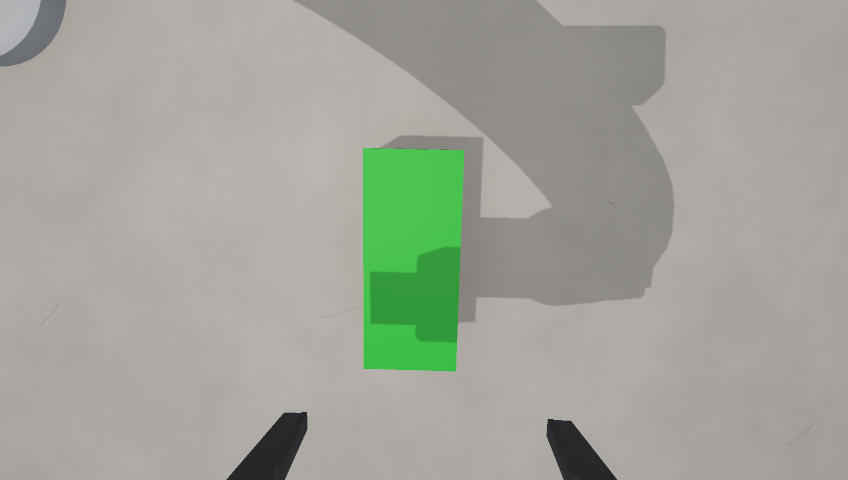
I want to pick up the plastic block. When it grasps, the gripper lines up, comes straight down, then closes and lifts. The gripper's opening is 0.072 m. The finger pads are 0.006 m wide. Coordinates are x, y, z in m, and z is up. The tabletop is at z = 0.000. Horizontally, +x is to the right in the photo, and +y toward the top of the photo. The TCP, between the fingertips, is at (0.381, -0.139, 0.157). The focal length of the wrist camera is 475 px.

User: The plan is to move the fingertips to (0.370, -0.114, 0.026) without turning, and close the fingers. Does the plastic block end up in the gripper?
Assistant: Yes.
